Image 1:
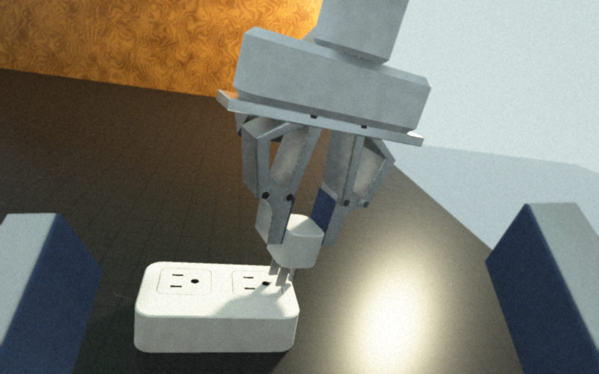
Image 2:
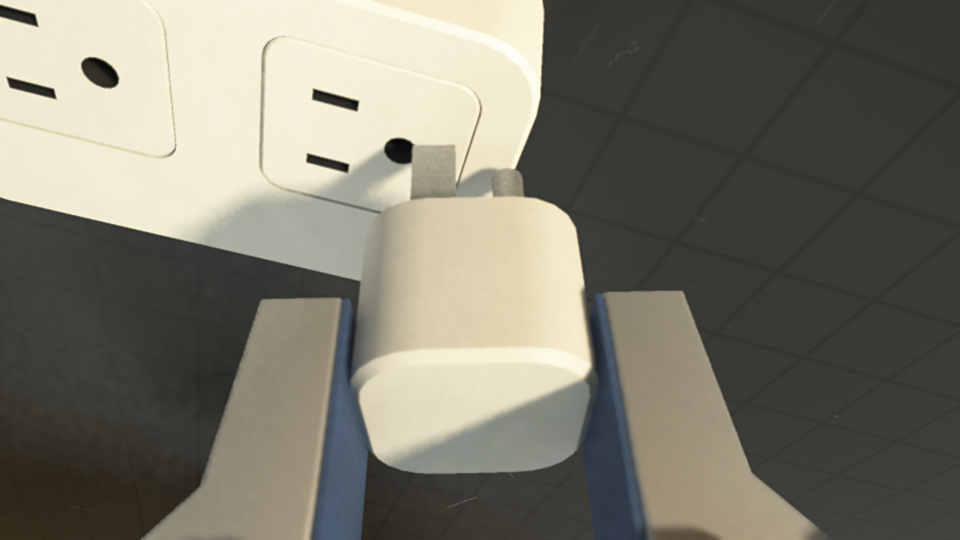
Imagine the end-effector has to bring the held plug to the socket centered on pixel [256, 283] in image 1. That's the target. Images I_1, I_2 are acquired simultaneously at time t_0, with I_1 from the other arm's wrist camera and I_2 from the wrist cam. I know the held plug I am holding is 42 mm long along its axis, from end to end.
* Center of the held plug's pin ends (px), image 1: (282, 280)
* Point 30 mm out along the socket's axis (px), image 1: (262, 242)
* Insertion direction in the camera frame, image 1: [-0.15, 0.93, 0.35]
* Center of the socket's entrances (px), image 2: (364, 141)
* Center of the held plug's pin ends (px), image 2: (469, 177)
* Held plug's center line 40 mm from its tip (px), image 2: (474, 407)
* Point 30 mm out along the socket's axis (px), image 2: (318, 289)
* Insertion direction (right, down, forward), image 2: [0.09, -0.75, 0.65]
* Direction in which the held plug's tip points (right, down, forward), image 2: [-0.02, -0.78, 0.63]
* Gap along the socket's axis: 3 mm
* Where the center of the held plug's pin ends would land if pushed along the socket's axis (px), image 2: (470, 167)
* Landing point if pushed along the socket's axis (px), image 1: (282, 283)

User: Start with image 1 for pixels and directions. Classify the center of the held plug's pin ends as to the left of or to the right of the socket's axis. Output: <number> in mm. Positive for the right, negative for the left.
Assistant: 17

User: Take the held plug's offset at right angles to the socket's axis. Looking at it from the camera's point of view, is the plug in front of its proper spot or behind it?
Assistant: behind

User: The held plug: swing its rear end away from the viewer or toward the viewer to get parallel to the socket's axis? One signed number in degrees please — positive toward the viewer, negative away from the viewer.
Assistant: 1

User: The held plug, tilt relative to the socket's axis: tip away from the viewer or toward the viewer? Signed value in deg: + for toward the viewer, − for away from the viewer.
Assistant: 1

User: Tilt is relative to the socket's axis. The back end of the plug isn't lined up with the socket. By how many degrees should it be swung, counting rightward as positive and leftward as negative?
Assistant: -7°

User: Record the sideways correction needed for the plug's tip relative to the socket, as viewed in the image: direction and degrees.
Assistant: Right, 7°

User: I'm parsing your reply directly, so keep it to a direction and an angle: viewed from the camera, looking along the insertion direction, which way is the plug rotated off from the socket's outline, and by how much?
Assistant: counterclockwise 15°
